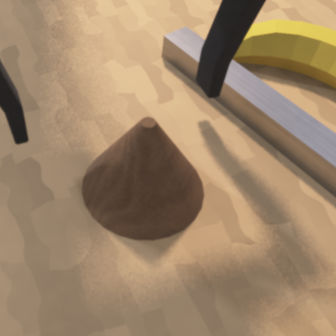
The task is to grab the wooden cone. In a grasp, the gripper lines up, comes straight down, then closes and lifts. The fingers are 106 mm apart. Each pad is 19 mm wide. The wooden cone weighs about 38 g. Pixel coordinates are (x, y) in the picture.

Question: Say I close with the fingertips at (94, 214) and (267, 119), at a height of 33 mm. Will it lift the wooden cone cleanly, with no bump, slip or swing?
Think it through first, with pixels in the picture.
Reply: Way in: clear.
The fingers overlap it by 5 mm from their tips.
They only catch its edge, so the first finger pushes it aside.
Answer: No.
